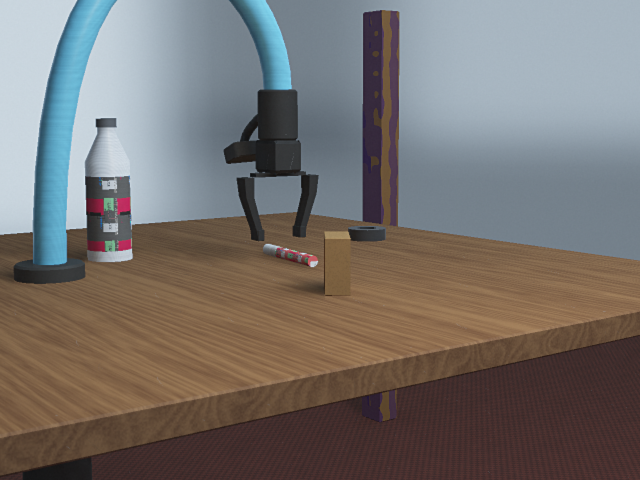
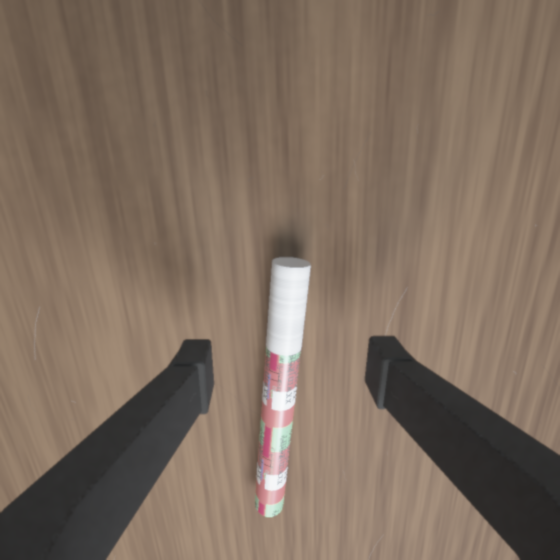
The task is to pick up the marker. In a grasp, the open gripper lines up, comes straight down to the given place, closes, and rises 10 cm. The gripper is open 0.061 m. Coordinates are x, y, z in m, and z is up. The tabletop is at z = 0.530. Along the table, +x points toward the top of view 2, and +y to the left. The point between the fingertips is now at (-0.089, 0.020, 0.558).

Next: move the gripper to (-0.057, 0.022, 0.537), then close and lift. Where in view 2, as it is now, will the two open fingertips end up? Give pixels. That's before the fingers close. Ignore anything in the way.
(210, 270) and (352, 268)

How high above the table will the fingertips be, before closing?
0.007 m

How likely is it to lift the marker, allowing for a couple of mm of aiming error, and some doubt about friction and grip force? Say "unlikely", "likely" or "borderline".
likely
